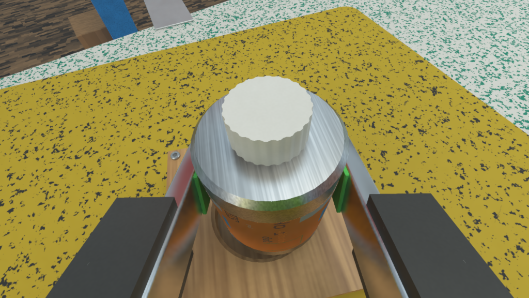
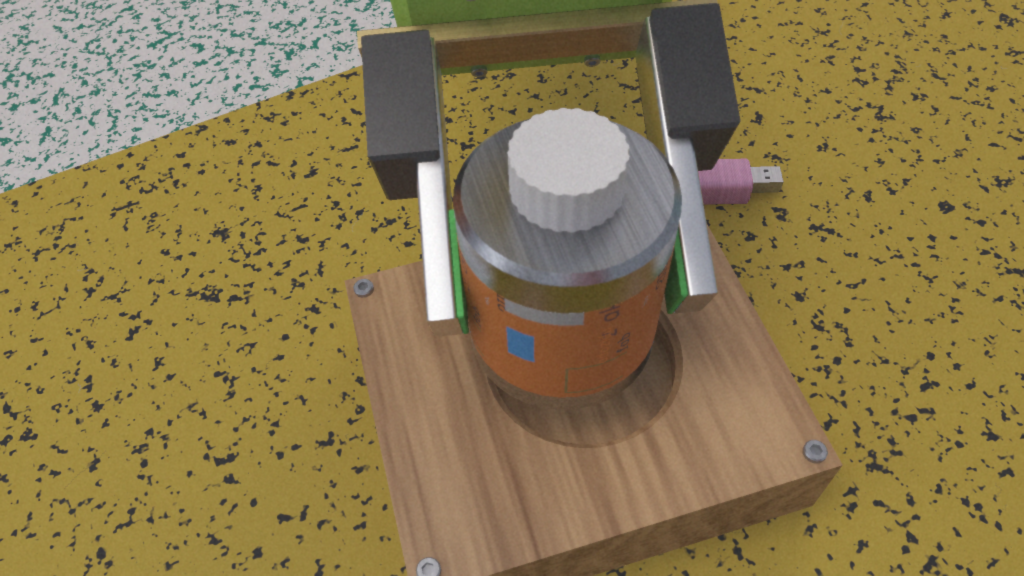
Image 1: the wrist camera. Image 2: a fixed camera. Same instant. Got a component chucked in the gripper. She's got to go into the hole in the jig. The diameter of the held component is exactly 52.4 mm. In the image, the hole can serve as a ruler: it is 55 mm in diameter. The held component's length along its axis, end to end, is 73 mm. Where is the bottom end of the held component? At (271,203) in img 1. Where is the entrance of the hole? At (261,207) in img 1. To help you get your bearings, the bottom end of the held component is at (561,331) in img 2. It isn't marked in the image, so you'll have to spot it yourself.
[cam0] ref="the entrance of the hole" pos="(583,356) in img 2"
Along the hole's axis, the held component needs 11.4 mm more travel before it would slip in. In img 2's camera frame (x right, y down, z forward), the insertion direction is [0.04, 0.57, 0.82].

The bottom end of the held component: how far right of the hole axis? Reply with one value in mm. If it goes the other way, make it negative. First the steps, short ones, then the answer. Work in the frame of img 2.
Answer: Bottom at (561,331), hole at (583,356)
Gap along the axis ≈ 11.4 mm
Pushed straight in, it lands at (561,351)
Its miss has a component of 22.0 px left
Scale that way ≈ 3.35 px/mm
Offset = 22.0 / 3.35 = 6.6 mm
Final answer: -6.6
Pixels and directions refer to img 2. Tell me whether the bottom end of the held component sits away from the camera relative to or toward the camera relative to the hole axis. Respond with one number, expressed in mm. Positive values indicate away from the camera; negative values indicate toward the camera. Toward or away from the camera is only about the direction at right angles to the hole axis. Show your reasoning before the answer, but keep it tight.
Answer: Img 2: bottom at (561,331), hole at (583,356)
Img 1: bottom at (271,203), hole at (261,207)
Let g be the gap along the axis, d the offset away from img 2's camera, and s the offset to the right in img 2
s ≈ -6.6 mm
In img 2 it looks 6.8 mm out along the axis: 0.5 g + 0.86 d + 0.02 s = 6.8
In img 1 it looks 1.3 mm out along the axis: 0.37 g - 0.9 d + 0.24 s = 1.3
Solving: g = 11.3 mm, d = 1.5 mm
Final answer: 1.5
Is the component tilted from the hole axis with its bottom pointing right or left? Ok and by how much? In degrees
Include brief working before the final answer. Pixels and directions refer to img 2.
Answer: Bottom at (561,331)
50 mm back along its center line: (565,219)
If it were straight, that would be at (562,220)
The difference has a component of 3.0 px right
At about 4.19 px/mm, that's 3.0 / 4.19 = 0.7 mm
Its upper end leans asin(0.7 / 50) = 1° that way, so its bottom points left
Final answer: Left, 1°
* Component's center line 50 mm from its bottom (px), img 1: (269,151)
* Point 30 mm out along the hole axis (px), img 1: (258,184)
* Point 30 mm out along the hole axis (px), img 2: (586,300)
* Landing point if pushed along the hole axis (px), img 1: (272,211)
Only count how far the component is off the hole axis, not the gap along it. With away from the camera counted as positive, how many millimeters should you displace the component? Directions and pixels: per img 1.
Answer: 2.8 mm
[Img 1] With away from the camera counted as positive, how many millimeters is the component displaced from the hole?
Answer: -2.8 mm
